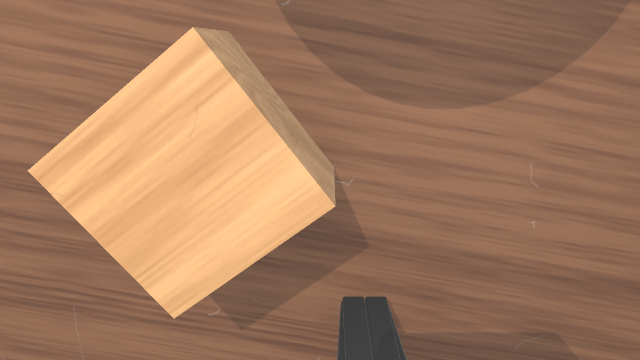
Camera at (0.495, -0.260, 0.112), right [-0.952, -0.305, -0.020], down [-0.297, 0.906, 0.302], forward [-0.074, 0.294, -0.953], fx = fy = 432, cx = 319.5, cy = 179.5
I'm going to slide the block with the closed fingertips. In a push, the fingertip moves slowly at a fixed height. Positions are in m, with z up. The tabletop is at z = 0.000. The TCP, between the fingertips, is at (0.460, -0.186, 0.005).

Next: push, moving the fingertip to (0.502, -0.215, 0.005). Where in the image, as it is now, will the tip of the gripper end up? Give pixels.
(252, 204)

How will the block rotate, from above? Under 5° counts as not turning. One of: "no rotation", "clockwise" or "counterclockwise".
no rotation
